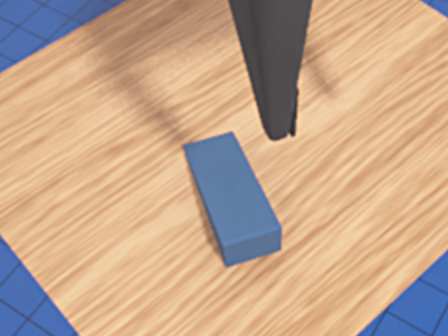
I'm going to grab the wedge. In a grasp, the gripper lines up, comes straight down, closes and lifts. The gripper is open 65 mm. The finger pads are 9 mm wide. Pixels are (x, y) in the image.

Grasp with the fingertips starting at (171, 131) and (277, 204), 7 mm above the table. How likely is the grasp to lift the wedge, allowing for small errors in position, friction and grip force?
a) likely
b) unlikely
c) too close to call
b
